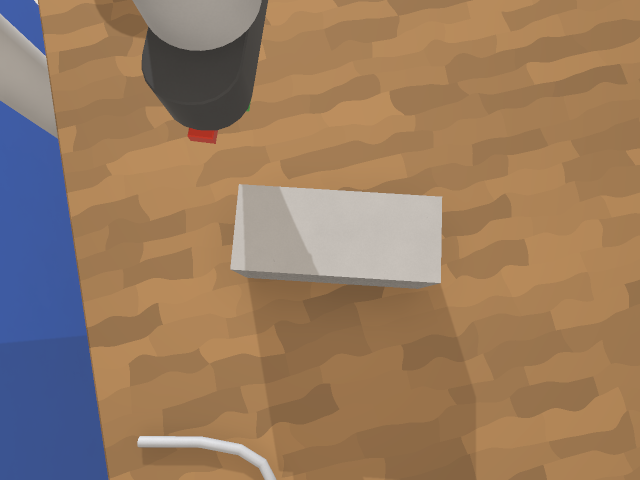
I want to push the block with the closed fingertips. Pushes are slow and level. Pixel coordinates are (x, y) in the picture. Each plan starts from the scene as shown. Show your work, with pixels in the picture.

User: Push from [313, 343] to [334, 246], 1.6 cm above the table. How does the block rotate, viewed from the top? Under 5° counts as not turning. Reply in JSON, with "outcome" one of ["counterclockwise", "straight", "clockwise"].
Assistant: Center of mass: [336, 240]
The line of the push goes through the center of mass.
That leaves almost no lever to turn it.
Answer: {"outcome": "straight"}

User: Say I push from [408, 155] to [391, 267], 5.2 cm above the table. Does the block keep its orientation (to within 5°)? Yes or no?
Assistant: Center of mass: [336, 240]
Looking along the push, its line passes 3.4 cm left of the center of mass.
Pushing on the left turns it clockwise.
Answer: No

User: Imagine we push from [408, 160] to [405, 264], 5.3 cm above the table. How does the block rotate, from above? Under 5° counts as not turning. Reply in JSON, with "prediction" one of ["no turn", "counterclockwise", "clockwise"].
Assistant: Center of mass: [336, 240]
Looking along the push, its line passes 4.0 cm left of the center of mass.
Pushing on the left turns it clockwise.
Answer: {"prediction": "clockwise"}

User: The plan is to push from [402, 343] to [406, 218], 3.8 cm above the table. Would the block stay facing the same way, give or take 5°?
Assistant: Center of mass: [336, 240]
Looking along the push, its line passes 4.3 cm right of the center of mass.
Pushing on the right turns it counterclockwise.
Answer: No

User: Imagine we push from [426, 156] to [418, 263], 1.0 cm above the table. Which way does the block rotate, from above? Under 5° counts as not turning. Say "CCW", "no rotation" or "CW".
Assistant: Center of mass: [336, 240]
Looking along the push, its line passes 5.8 cm left of the center of mass.
Pushing on the left turns it clockwise.
Answer: CW

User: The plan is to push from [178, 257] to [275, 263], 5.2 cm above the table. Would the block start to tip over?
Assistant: Center of mass: [336, 240]
The push is 5.2 cm up, and the edge of the base is 6.2 cm past the center of mass.
Tipping takes table friction over about 1.2, and most tables have less.
Answer: No
